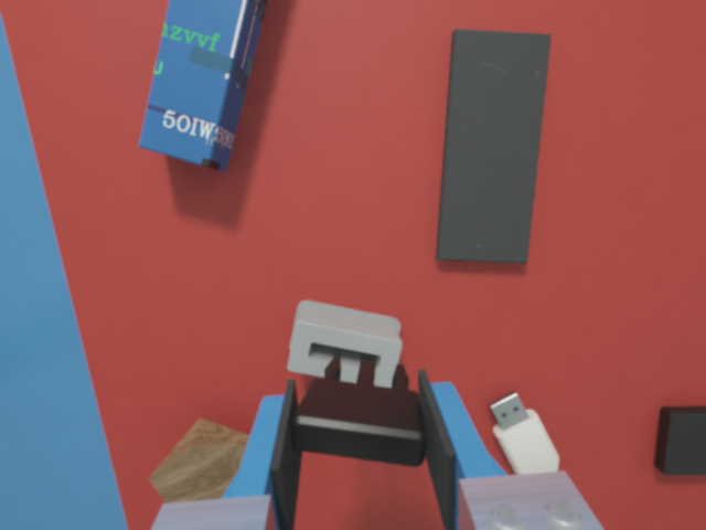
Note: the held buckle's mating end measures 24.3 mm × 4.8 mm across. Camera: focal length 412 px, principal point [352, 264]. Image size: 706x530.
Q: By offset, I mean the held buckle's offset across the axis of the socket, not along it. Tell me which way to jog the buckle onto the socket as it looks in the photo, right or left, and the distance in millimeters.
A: Left, 7.3 millimeters
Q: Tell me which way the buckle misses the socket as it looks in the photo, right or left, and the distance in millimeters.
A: Right, 7.3 millimeters
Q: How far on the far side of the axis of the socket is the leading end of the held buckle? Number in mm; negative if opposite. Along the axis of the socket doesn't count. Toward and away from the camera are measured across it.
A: -2.6
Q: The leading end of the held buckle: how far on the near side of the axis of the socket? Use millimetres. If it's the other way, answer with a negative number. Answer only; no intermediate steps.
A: +2.6
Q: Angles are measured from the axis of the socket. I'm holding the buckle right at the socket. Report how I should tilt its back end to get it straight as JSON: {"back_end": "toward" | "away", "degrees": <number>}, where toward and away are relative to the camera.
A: {"back_end": "away", "degrees": 2}
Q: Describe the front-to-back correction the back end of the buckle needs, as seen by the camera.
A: Leaning away from the camera
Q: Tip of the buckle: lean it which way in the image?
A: Left
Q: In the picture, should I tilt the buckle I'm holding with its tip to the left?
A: Yes
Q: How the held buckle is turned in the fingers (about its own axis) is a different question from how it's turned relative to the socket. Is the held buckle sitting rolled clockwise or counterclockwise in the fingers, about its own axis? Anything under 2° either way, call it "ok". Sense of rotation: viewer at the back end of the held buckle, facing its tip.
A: Clockwise
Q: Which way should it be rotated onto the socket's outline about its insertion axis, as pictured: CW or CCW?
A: CW
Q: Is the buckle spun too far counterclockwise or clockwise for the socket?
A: Counterclockwise
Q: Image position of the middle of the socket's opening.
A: [344, 356]
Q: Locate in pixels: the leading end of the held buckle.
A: [367, 367]
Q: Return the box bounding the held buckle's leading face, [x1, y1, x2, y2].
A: [332, 356, 404, 379]
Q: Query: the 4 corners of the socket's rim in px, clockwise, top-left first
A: [310, 341], [381, 355], [378, 370], [307, 357]
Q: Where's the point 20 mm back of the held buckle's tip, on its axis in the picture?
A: [363, 396]
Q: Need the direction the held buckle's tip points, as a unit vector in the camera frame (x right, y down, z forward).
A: [0.09, -0.12, 0.99]
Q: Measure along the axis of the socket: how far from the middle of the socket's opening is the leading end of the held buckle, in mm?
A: 17.8 mm
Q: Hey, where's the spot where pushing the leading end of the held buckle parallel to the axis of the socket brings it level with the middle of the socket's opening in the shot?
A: [365, 348]
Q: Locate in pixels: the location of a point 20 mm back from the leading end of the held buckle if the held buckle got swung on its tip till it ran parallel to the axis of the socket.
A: [371, 398]
